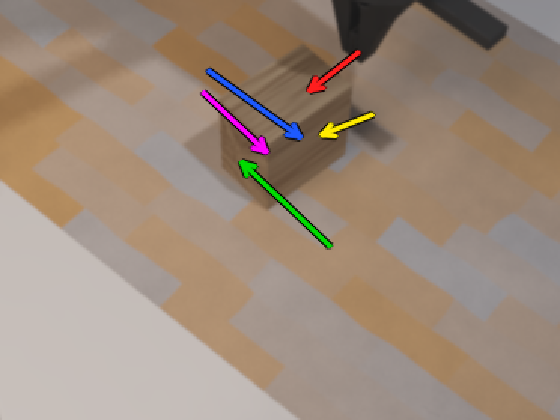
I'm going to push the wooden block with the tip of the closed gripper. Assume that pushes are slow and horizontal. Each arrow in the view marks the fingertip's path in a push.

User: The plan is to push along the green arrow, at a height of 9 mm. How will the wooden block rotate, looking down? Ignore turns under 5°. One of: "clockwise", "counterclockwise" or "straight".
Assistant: clockwise
